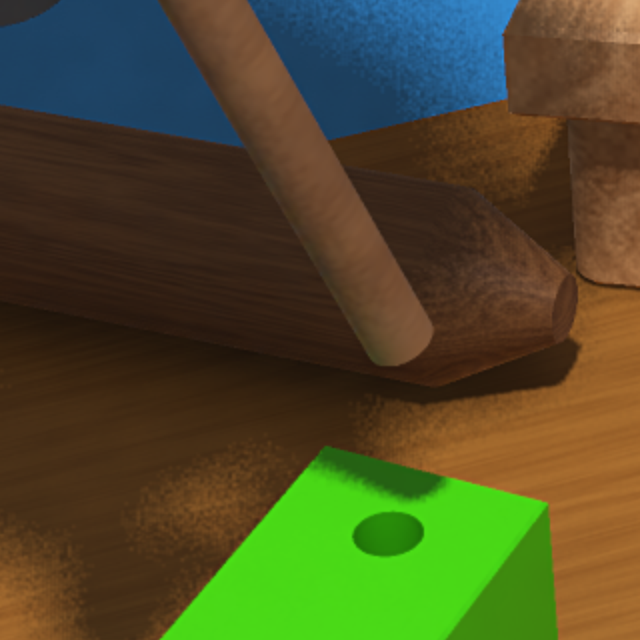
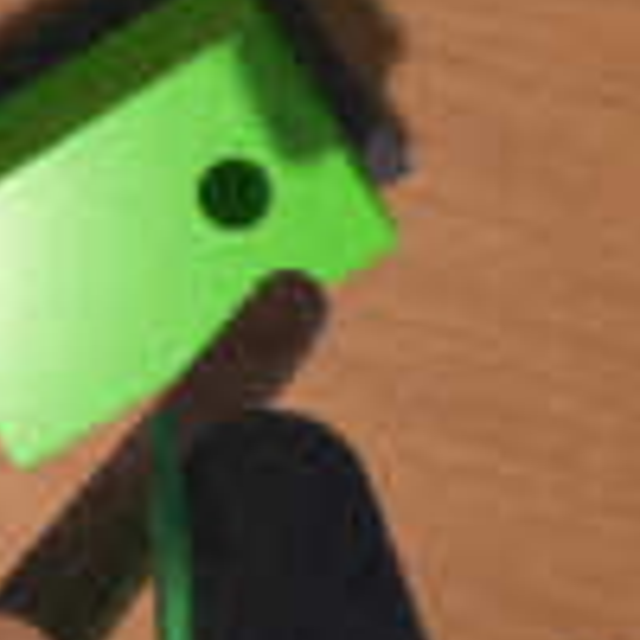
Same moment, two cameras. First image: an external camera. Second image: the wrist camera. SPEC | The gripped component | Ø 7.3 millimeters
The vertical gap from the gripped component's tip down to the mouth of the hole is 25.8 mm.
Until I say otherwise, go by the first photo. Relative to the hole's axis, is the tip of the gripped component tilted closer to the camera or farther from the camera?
farther
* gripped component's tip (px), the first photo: (400, 340)
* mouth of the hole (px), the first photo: (388, 533)
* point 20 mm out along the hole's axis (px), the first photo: (372, 383)
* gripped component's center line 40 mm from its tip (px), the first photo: (235, 56)
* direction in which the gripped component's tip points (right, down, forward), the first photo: [0.37, 0.65, 0.66]
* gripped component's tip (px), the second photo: (290, 308)
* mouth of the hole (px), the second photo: (234, 194)
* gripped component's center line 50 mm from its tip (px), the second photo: (127, 518)
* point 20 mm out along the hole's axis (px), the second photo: (255, 260)
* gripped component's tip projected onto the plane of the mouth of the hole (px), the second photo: (260, 217)
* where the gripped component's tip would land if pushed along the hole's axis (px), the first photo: (420, 536)
